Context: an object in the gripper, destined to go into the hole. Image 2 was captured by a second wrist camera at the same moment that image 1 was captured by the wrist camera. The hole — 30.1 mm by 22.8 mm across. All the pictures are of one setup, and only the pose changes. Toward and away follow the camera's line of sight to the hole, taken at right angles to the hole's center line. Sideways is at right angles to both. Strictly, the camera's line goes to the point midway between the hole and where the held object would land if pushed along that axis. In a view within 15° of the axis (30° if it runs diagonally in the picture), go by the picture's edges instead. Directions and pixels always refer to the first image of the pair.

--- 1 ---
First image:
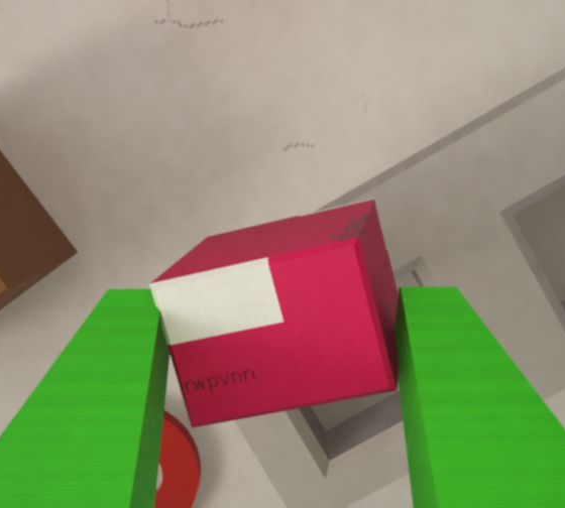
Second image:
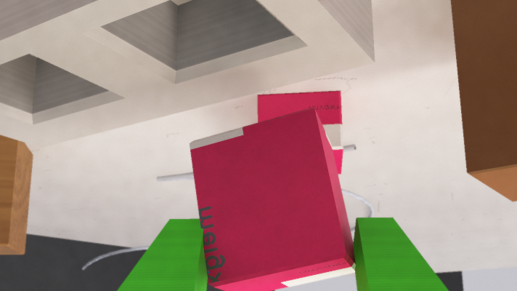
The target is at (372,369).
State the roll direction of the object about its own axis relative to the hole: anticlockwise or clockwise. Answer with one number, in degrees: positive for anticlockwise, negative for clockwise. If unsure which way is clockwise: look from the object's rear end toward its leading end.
-16

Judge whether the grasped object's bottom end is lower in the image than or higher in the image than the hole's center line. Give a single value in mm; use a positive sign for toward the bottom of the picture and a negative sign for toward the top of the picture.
-18.6

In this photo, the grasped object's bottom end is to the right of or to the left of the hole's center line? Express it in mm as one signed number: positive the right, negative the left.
-12.1

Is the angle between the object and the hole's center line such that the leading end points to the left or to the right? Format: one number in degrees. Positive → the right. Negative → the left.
9

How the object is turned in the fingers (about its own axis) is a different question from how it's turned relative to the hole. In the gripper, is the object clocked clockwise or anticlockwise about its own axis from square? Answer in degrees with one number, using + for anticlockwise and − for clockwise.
14

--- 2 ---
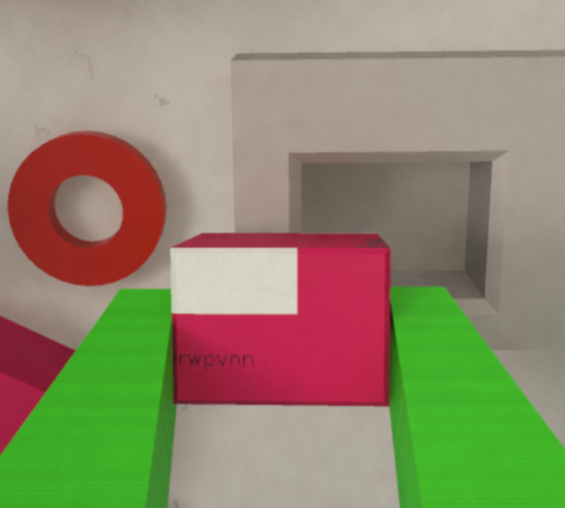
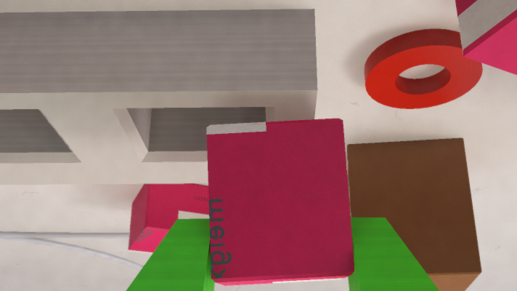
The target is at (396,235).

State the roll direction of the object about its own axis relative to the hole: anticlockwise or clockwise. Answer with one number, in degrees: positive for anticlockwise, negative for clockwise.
0

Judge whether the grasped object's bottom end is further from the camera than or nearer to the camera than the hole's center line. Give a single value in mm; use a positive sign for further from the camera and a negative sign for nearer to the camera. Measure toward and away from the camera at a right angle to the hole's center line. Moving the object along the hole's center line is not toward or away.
4.2

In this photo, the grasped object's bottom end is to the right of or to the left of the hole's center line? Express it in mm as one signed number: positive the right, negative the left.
-18.6

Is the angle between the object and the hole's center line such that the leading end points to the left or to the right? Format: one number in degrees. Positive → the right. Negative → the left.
0

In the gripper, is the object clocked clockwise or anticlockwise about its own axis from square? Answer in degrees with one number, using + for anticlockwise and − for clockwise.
0

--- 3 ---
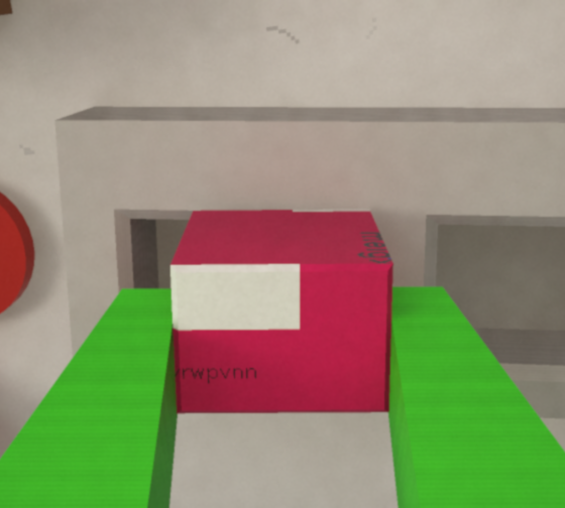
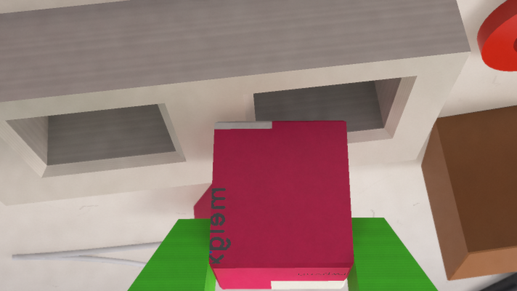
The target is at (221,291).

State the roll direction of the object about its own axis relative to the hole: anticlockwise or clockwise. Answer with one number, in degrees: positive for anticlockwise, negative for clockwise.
0

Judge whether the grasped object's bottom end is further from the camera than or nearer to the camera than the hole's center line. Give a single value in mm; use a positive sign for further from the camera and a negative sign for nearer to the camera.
-8.4

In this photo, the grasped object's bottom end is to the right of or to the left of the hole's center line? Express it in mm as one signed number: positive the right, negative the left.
7.1

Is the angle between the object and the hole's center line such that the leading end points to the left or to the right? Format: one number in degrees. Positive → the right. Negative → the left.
-6

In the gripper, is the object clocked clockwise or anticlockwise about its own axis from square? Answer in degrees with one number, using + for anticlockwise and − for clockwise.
0

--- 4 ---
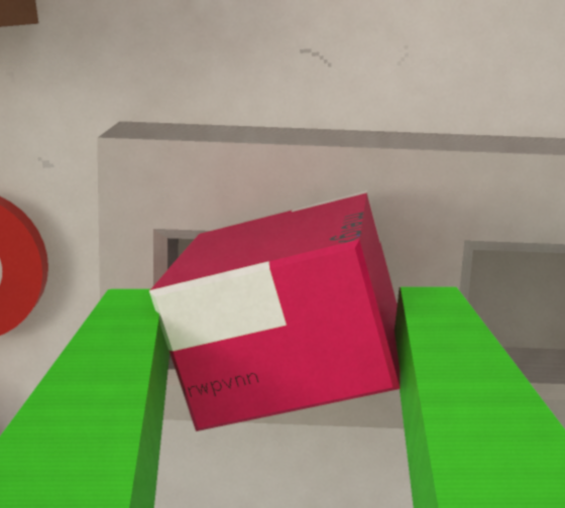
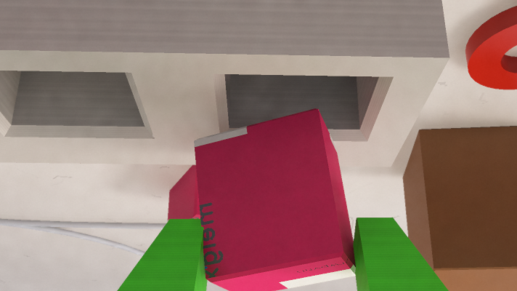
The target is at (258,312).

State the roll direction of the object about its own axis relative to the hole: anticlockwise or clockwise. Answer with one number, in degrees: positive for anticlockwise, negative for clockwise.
18

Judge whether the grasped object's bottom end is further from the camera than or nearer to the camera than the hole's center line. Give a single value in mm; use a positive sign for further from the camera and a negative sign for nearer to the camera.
-8.0

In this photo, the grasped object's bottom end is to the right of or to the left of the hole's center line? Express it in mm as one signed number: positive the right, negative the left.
6.5

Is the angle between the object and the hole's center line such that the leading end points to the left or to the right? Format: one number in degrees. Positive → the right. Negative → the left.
7

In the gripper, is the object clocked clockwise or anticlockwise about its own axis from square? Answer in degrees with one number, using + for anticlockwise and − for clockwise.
16

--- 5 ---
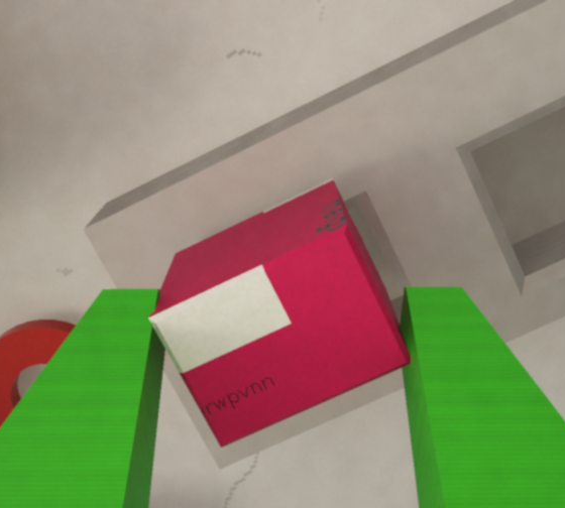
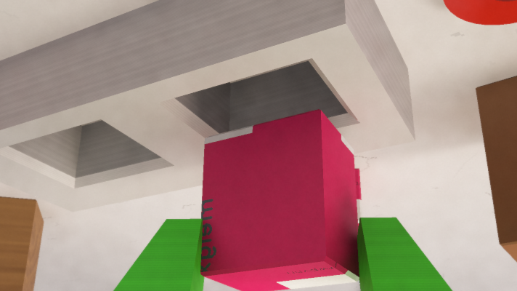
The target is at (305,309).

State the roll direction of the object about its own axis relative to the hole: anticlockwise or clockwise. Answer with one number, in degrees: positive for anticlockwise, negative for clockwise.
0

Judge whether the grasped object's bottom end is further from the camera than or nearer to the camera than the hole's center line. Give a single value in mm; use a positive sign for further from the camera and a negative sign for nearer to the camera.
-7.6

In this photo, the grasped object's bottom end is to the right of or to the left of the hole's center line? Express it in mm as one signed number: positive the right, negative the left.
-3.5

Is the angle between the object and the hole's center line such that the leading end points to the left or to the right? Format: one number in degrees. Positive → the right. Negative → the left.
0

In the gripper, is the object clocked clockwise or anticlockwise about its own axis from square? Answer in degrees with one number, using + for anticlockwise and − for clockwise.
26
